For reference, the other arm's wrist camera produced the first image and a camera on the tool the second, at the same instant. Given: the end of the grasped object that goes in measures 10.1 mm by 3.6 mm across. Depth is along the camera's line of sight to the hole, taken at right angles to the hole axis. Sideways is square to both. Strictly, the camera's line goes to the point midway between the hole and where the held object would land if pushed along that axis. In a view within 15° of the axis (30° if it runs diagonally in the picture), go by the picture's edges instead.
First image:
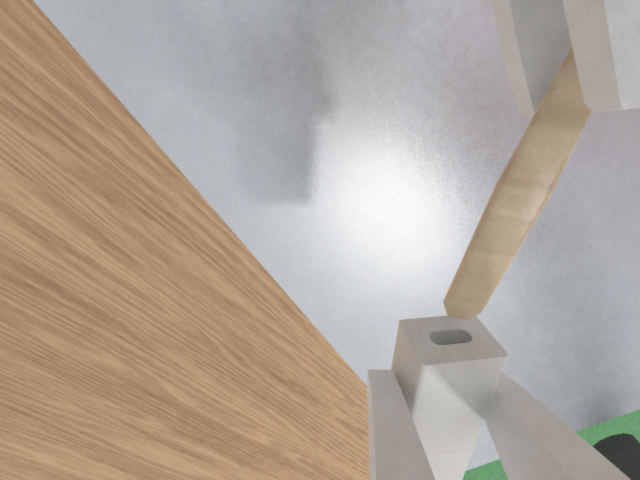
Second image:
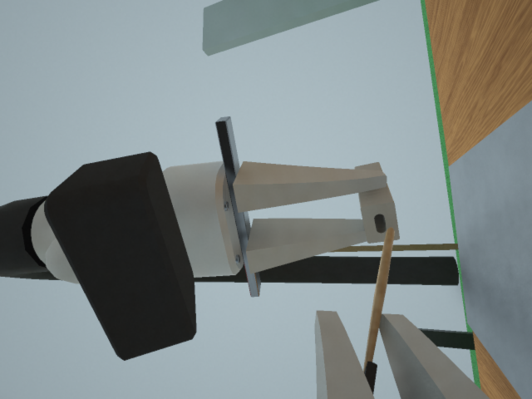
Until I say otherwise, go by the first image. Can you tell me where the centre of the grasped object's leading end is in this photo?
(458, 315)

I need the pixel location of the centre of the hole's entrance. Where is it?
(450, 336)

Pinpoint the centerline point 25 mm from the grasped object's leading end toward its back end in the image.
(494, 245)

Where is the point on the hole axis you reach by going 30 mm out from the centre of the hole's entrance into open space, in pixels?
(477, 233)

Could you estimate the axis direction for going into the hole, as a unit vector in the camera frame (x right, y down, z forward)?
[-0.03, 0.89, 0.45]

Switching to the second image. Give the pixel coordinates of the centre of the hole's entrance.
(380, 223)

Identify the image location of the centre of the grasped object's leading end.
(390, 232)

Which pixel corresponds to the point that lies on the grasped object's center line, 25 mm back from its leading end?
(384, 265)

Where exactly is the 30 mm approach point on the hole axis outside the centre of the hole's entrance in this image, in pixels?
(390, 262)

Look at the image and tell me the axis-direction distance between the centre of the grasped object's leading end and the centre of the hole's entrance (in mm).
3.8

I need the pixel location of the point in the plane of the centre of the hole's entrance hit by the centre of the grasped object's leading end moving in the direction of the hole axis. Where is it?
(388, 227)

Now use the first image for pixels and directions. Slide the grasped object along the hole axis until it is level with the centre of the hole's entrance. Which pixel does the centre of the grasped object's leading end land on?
(455, 326)

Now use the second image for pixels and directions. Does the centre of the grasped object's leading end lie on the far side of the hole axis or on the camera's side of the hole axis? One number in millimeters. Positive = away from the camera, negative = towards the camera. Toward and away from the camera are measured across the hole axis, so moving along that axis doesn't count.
+3.5

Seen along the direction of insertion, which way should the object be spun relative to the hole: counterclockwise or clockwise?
It should be spun counterclockwise.

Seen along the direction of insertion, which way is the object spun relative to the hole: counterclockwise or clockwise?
It's spun clockwise.

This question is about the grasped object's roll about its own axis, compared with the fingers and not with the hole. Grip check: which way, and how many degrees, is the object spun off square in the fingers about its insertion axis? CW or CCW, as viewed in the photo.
CCW 3°

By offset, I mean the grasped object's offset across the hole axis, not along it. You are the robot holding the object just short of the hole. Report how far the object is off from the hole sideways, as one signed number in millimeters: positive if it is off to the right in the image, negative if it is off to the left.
+3.4 mm

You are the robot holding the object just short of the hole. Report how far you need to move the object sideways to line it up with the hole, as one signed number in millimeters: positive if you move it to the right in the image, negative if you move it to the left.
-3.4 mm

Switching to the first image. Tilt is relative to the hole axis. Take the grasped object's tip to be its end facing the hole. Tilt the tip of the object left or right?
Right

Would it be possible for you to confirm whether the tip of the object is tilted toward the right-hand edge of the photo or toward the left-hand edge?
It is tilted toward the left-hand edge.
